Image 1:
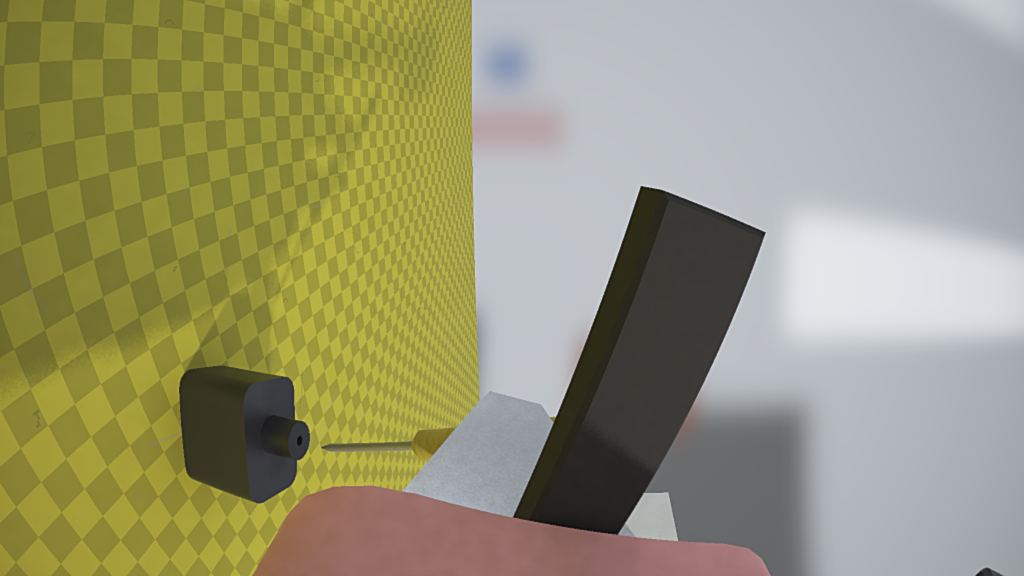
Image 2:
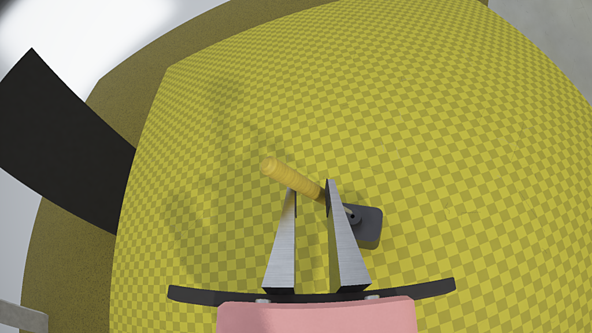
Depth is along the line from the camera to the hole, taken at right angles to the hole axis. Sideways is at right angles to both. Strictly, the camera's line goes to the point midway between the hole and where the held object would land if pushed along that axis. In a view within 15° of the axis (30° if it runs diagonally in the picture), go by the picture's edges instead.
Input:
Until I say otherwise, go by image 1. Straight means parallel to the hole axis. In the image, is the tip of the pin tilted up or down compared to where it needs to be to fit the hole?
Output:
down

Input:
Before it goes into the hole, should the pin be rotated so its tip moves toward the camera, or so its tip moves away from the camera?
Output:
It should be rotated so its tip moves toward the camera.

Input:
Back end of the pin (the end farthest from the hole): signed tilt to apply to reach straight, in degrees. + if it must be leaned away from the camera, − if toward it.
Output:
15°

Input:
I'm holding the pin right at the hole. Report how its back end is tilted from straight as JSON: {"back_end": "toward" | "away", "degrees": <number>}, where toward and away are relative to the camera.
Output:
{"back_end": "toward", "degrees": 15}

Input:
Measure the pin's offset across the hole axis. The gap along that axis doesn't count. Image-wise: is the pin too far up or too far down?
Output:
Too far down

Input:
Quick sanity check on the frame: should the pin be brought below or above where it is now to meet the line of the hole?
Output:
Above
